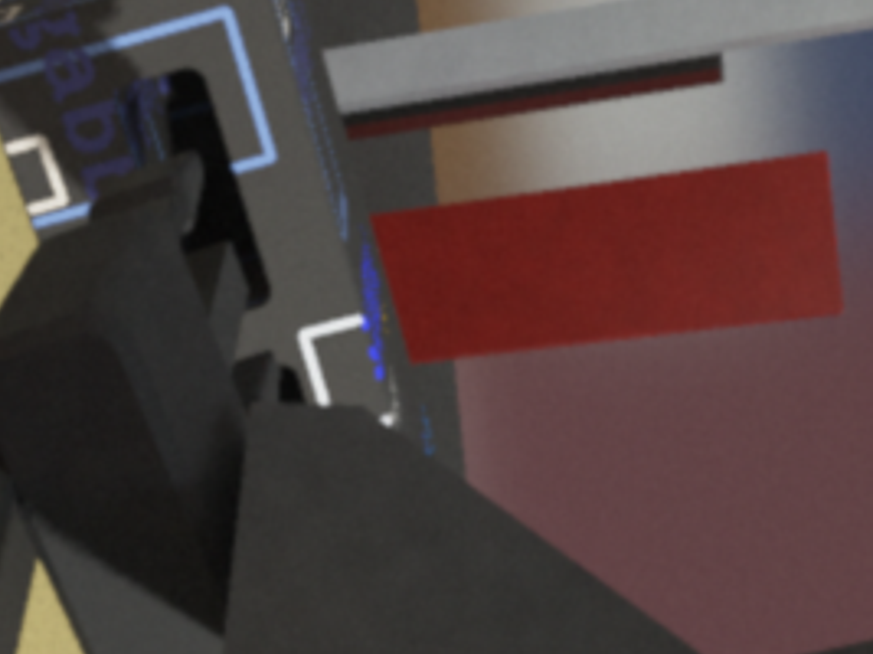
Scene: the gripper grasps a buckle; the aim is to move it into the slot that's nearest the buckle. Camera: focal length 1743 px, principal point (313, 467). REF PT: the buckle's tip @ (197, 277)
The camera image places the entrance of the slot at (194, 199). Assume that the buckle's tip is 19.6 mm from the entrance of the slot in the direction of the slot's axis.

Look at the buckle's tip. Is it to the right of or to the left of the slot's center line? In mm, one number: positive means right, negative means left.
1.8
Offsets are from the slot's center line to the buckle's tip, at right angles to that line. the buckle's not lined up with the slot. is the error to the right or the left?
to the right
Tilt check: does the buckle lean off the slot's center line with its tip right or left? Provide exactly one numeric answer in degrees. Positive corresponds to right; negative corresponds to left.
1
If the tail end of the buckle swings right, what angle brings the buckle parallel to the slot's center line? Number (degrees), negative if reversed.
1
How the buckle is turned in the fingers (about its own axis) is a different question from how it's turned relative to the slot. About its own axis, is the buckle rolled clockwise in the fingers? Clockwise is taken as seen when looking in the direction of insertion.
No
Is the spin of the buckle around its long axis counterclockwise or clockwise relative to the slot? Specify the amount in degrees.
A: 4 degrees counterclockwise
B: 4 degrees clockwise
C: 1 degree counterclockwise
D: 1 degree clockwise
A
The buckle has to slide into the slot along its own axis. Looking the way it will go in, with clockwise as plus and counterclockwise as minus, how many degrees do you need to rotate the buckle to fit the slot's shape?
+4°
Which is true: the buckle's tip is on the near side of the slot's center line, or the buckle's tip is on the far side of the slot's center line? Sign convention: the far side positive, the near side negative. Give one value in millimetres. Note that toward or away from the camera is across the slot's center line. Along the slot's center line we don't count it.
0.4
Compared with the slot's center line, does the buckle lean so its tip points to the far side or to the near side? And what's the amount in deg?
Far side, 2 degrees
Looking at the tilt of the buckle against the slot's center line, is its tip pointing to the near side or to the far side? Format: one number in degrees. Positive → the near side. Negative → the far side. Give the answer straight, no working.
-2
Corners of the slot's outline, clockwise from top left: (108, 88), (201, 62), (276, 303), (188, 326)
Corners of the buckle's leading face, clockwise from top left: (111, 178), (195, 149), (280, 371), (200, 398)
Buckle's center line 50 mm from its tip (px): (124, 527)
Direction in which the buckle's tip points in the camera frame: [0.03, -0.40, 0.92]
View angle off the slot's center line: 18 degrees
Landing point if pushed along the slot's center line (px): (212, 207)
